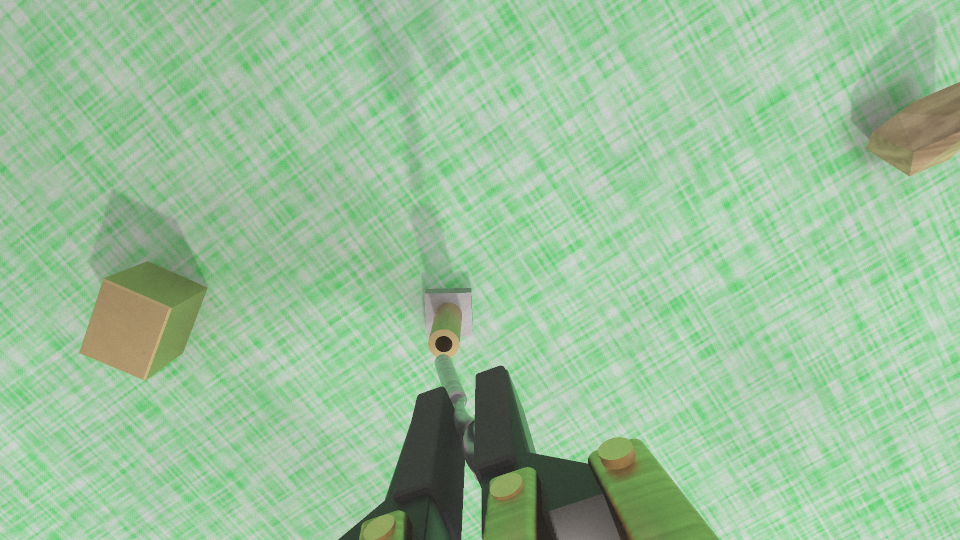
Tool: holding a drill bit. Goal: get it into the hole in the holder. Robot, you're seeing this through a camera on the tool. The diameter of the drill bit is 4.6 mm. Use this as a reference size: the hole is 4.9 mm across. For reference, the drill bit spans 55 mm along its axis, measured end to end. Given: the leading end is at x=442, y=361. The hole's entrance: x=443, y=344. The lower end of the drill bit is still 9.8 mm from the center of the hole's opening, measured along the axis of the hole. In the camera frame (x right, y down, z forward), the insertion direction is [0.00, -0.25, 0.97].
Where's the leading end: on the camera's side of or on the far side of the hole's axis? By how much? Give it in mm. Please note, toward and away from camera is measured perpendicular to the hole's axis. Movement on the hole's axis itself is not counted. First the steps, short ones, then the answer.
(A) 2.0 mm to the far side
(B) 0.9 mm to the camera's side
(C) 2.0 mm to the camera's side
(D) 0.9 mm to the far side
Leading end at x=442, y=361, hole at x=443, y=344
Gap along the axis ≈ 9.8 mm
Pushed straight in, it lands at x=445, y=347
Its miss has a component of 3.1 px away from the camera
Scale that way ≈ 3.29 px/mm
Offset = 3.1 / 3.29 = 0.9 mm
=> D
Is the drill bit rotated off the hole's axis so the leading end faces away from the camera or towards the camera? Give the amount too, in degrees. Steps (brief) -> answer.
Leading end at x=442, y=361
30 mm back along its center line: x=461, y=412
If it were straight, that would be at x=433, y=420
The difference has a component of 10.7 px towards the camera
At about 4.24 px/mm, that's 10.7 / 4.24 = 2.5 mm
Its rear end leans asin(2.5 / 30) = 5° that way, so its leading end points away from the camera
=> Away, 5°
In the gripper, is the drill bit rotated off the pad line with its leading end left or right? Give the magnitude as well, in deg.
Left, 12°
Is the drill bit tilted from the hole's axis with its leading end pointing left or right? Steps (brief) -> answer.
Leading end at x=442, y=361
30 mm back along its center line: x=461, y=412
If it were straight, that would be at x=433, y=420
The difference has a component of 26.2 px right
At about 4.71 px/mm, that's 26.2 / 4.71 = 5.6 mm
Its rear end leans asin(5.6 / 30) = 11° that way, so its leading end points left
=> Left
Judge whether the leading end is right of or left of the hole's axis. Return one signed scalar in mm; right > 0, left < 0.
0.5
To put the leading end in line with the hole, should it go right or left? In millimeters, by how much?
Left, 0.5 mm
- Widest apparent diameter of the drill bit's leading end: 14 px
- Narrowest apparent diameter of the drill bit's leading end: 13 px
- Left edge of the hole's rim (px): x=435, y=342
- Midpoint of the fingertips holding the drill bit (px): x=470, y=405
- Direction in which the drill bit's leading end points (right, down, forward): [-0.20, -0.20, 0.96]
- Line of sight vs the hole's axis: 22°
